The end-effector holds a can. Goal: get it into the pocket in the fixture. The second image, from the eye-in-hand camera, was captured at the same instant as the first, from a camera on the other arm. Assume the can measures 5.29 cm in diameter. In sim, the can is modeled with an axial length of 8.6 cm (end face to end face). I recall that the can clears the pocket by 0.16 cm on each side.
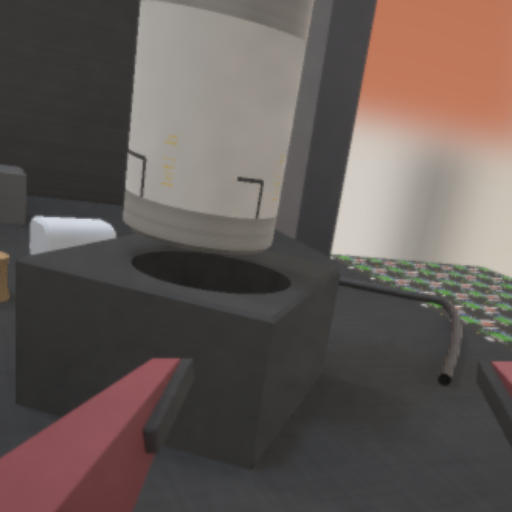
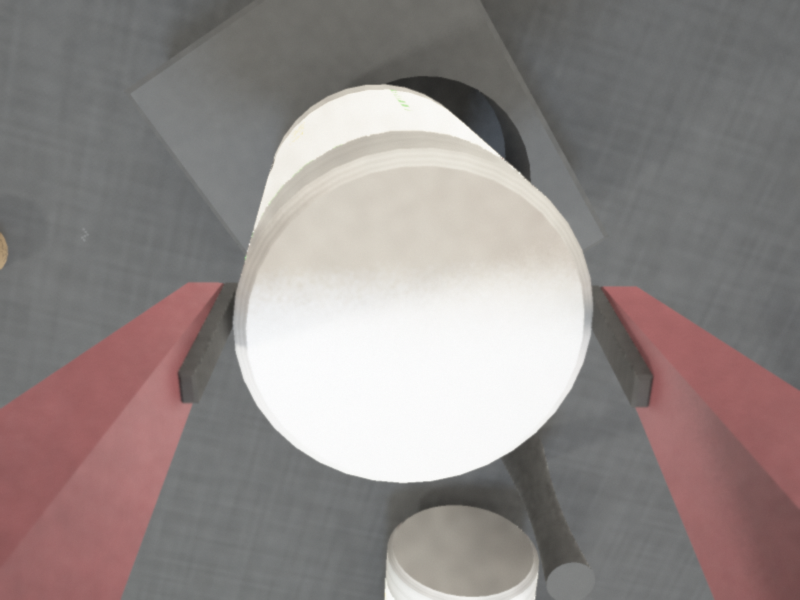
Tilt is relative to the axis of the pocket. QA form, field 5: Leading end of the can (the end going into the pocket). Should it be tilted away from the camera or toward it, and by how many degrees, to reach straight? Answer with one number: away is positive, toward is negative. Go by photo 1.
-2°

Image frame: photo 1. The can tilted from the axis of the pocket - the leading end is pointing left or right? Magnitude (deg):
Left, 1°

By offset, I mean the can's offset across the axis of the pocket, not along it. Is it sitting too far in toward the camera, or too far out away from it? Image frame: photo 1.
Too far out away from it
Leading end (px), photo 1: [198, 235]
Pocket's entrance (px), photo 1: [213, 271]
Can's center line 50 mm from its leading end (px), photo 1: [217, 87]
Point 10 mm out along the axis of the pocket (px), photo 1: [216, 243]
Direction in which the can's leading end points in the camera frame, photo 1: [-0.20, 0.91, 0.37]
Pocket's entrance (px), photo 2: [423, 188]
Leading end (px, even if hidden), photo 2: [377, 194]
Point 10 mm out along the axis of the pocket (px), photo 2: [426, 197]
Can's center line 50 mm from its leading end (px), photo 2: [395, 257]
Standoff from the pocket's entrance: 10 mm
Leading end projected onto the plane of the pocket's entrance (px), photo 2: [376, 185]
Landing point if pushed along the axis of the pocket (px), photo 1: [196, 262]

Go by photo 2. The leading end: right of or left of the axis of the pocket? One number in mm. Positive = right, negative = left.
-12

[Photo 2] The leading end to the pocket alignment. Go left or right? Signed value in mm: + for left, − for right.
-12
